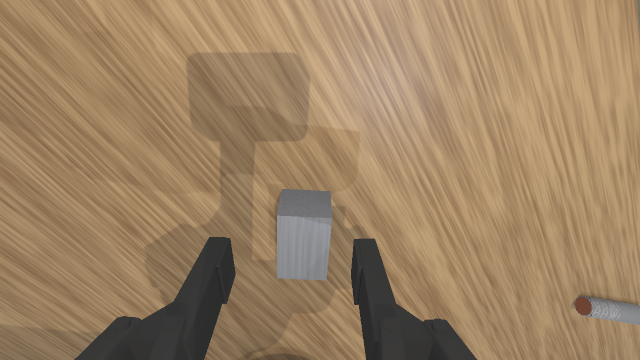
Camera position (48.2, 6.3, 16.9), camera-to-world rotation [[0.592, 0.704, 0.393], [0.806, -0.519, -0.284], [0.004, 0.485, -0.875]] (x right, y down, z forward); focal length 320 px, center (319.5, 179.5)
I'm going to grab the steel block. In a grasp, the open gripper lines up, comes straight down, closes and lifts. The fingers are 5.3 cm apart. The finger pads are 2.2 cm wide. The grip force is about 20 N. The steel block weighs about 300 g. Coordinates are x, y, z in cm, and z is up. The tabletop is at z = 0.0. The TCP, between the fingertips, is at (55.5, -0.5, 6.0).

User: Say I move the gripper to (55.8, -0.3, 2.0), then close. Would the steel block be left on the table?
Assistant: No
